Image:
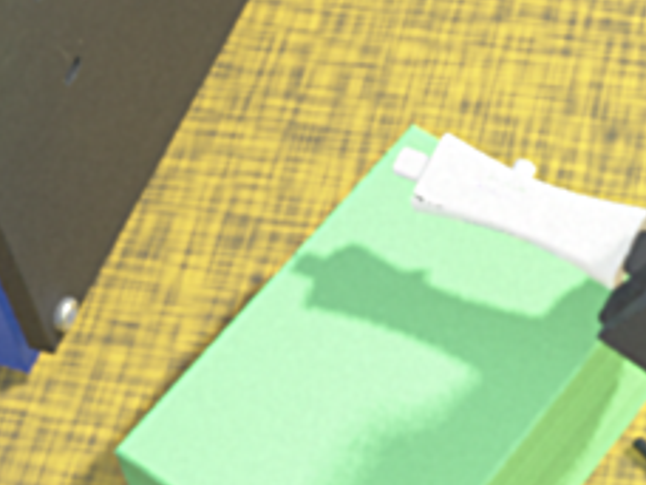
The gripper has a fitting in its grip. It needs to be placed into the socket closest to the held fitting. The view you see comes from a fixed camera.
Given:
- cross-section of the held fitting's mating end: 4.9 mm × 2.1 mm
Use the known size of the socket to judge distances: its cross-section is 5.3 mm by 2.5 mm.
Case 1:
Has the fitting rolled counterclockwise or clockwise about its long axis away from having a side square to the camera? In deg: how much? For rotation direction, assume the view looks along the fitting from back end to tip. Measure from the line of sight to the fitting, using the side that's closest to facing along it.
Hard to tell from this view: probably between 37° clockwise and 7° counterclockwise. A closer look or another angle would help.

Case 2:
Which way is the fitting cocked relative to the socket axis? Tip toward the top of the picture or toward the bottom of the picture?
up

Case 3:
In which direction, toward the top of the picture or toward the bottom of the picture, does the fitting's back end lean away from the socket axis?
down

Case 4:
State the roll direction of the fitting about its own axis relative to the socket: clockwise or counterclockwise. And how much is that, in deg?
Can't tell exactly from this view: somewhere between 14° clockwise and 30° counterclockwise. I'd look again from closer, or from another side.

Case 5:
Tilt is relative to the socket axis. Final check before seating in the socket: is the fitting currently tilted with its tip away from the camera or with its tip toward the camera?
It is tilted with its tip 4° away from the camera.

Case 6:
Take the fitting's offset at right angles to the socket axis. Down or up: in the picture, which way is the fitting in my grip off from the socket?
down

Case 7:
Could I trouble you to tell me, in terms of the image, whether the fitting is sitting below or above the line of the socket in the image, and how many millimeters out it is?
Below, 1.3 mm
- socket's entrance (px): [73, 70]
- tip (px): [399, 161]
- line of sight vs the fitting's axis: 68°
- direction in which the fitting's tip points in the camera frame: [-0.88, -0.30, 0.37]
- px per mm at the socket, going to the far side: 2.6
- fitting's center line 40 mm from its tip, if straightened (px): [633, 220]
